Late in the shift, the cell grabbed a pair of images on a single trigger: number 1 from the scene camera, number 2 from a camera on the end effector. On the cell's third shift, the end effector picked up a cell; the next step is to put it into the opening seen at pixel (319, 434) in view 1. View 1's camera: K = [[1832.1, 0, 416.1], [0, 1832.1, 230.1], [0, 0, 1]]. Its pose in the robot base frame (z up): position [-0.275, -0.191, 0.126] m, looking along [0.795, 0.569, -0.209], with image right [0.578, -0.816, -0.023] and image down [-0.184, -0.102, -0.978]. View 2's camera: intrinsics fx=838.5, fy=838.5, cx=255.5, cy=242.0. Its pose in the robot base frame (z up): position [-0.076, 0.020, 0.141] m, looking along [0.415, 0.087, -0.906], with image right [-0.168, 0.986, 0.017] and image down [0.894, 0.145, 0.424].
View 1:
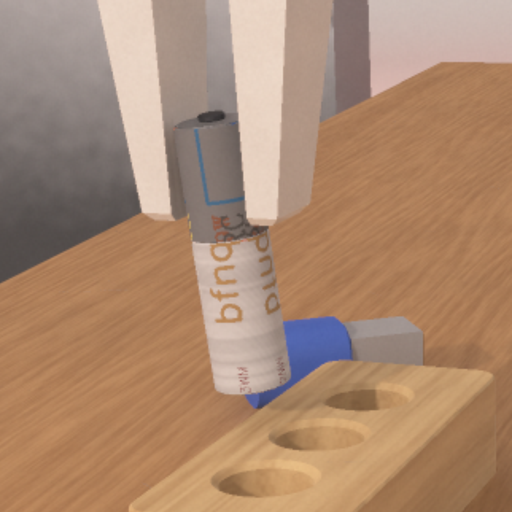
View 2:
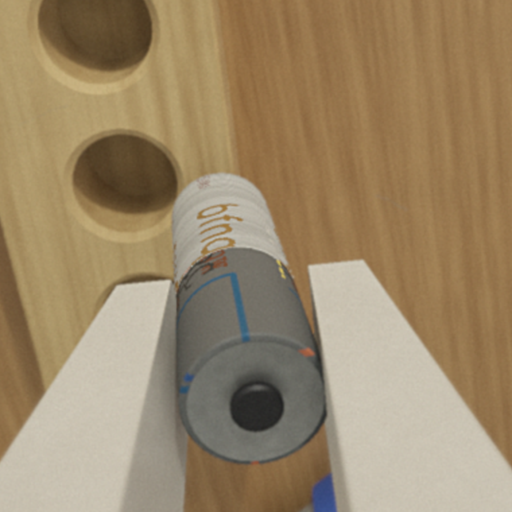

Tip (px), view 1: [253, 383]
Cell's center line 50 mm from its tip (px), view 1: [212, 120]
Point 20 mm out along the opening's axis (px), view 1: [316, 328]
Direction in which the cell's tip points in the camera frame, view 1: [0.13, 0.97, 0.22]
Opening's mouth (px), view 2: [124, 187]
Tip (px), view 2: [220, 218]
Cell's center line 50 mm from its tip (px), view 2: [256, 403]
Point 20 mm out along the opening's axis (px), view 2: [105, 242]
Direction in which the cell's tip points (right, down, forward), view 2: [-0.11, -0.37, 0.92]
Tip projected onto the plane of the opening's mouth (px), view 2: [221, 199]
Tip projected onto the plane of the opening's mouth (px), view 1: [255, 421]
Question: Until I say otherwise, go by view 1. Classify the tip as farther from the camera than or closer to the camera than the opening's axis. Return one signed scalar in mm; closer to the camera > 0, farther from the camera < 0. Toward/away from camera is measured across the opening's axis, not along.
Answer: -9
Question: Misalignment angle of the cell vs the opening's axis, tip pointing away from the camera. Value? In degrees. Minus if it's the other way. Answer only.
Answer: 0
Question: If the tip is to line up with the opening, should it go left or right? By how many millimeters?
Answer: Right, 12 mm
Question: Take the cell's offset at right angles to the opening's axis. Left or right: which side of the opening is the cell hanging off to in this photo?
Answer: left
